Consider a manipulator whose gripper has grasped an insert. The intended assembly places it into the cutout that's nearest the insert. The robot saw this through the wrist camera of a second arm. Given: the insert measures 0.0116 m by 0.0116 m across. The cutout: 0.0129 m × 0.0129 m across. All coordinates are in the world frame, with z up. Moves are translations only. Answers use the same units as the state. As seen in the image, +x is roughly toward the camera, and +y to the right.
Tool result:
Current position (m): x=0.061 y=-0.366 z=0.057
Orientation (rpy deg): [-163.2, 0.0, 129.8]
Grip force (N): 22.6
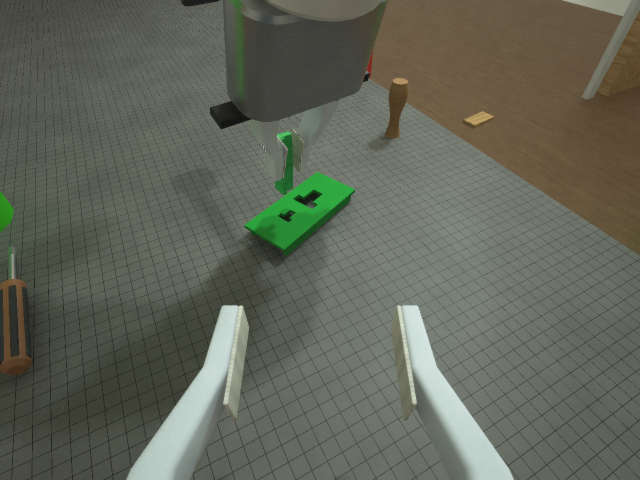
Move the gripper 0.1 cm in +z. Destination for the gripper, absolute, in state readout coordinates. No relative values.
x=0.061 y=-0.366 z=0.058
